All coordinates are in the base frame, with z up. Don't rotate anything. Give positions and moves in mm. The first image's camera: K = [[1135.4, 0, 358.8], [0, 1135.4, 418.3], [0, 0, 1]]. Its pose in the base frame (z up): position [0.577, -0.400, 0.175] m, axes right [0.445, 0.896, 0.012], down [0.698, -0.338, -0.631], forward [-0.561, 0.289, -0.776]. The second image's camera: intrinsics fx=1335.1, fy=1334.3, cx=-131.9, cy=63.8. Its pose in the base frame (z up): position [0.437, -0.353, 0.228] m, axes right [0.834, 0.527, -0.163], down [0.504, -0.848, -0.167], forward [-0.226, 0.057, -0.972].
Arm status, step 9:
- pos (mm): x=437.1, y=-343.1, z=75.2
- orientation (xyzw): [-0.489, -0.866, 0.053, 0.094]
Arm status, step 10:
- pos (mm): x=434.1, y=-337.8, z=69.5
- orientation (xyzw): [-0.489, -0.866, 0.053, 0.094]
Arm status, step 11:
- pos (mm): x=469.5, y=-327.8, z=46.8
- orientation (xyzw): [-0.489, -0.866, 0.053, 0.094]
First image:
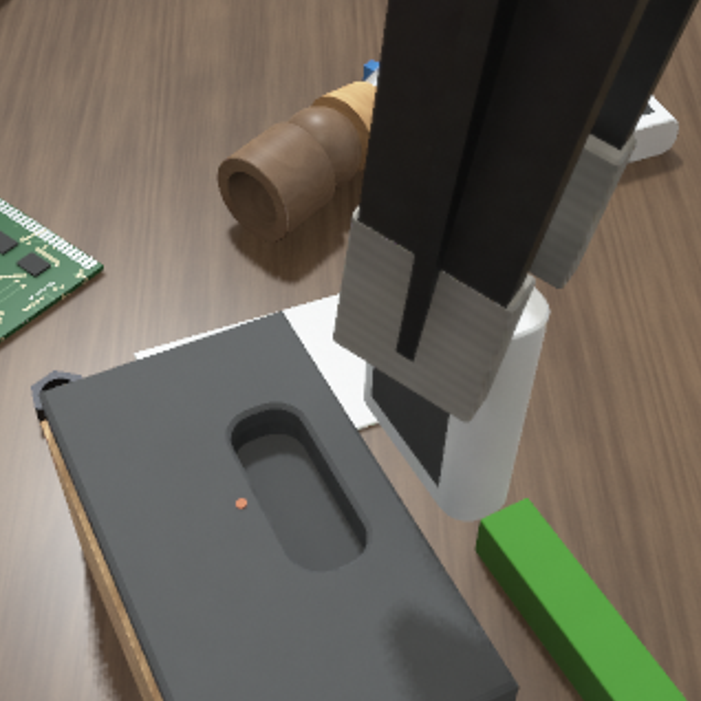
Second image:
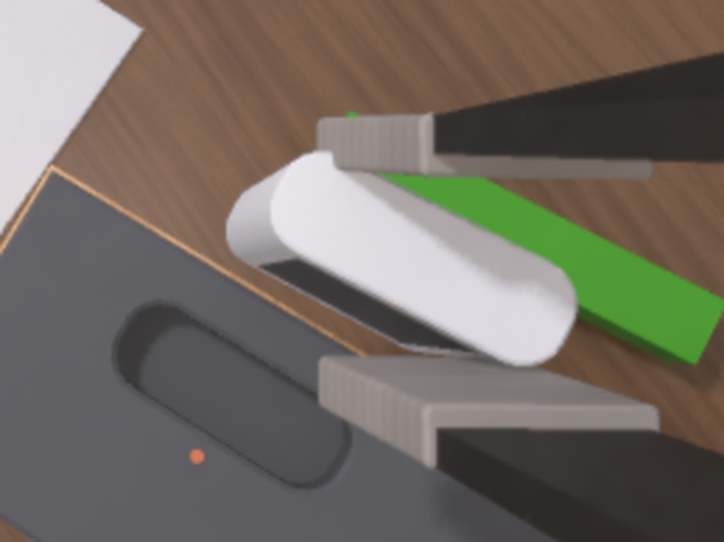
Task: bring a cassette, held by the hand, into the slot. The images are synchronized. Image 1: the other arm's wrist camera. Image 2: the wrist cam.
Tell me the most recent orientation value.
[-0.489, -0.866, 0.053, 0.094]
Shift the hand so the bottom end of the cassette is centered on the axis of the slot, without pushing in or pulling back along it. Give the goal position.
x=465.6, y=-353.8, z=46.8
